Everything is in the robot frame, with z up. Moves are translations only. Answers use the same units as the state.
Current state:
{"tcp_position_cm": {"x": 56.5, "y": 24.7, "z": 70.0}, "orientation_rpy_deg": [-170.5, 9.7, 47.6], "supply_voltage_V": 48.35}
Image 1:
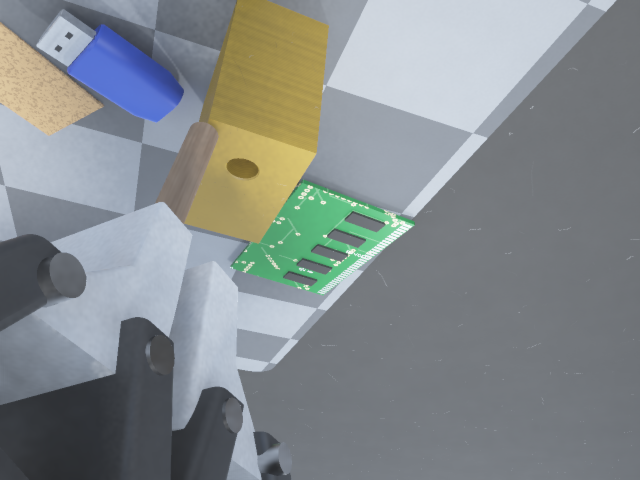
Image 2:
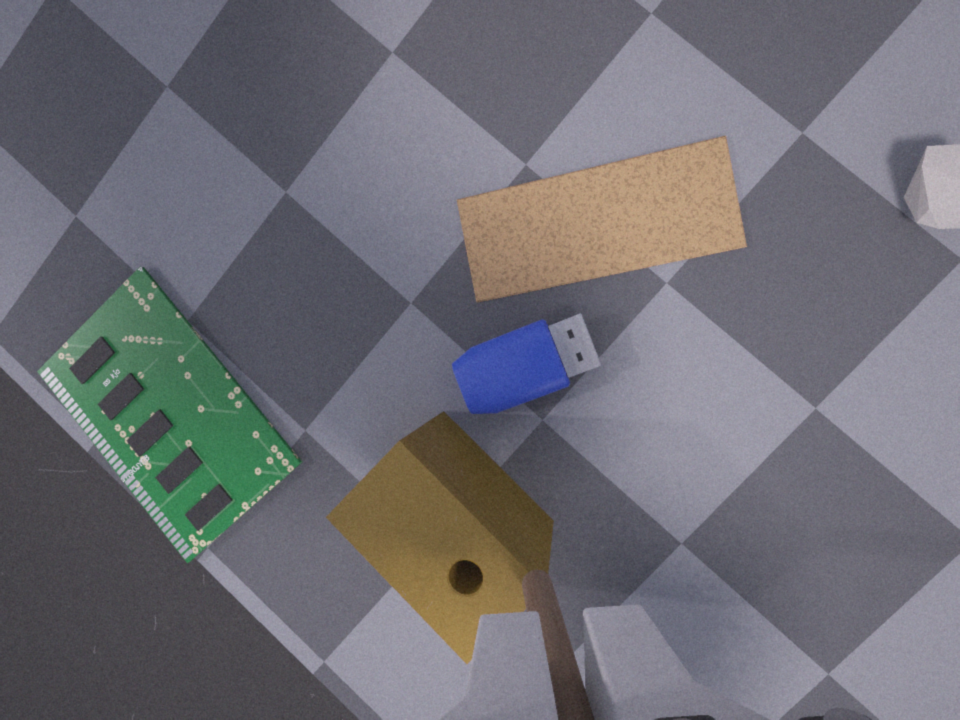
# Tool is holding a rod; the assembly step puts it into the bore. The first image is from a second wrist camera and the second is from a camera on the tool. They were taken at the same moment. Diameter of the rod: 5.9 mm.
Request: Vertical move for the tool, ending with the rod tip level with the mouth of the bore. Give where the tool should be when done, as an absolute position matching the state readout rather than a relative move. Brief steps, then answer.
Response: Now at {"x": 56.5, "y": 24.7, "z": 70.0}
Move by {"x": 0.0, "y": 0.0, "z": -0.2}
x: 56.5 + 0.0 = 56.5
y: 24.7 + 0.0 = 24.7
z: 70.0 - 0.2 = 69.8
Answer: {"x": 56.5, "y": 24.7, "z": 69.8}
